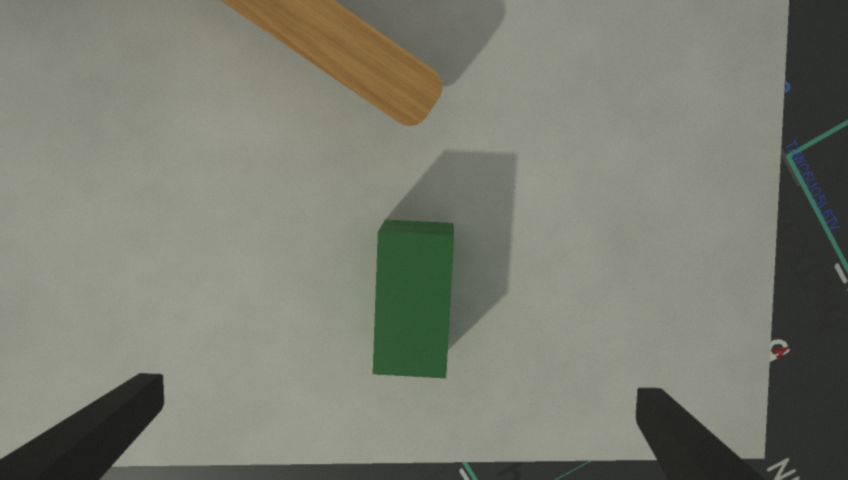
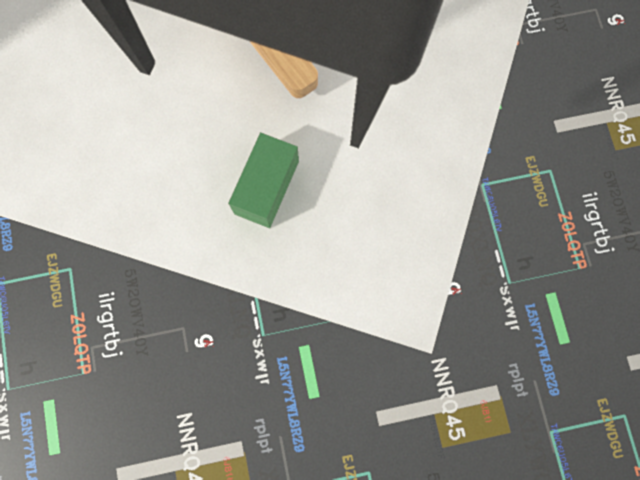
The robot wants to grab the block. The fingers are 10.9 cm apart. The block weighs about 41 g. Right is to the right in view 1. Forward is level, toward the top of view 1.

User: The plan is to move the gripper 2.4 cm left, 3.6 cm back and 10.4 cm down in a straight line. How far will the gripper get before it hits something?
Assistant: All the way
